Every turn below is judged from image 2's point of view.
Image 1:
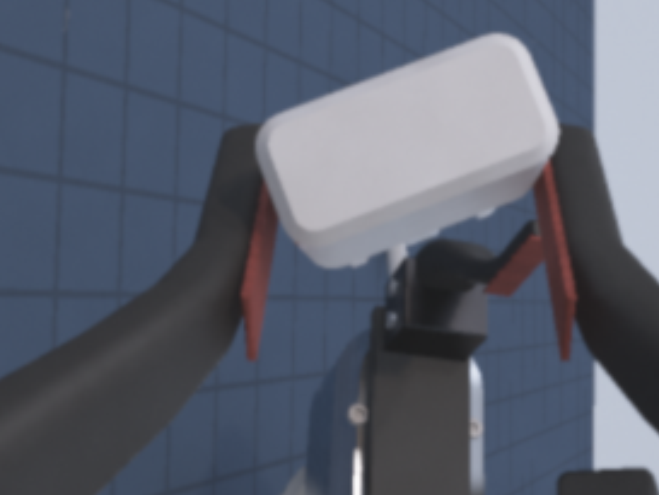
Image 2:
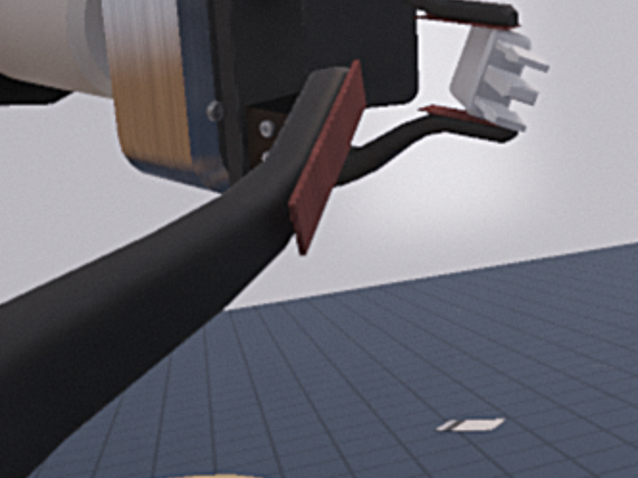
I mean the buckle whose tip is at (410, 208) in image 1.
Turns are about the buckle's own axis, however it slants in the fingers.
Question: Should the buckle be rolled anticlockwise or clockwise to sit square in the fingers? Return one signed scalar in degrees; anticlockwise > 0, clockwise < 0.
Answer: +21.2
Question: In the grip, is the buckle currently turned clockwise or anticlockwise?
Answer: clockwise
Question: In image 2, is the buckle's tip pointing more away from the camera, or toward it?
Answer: toward
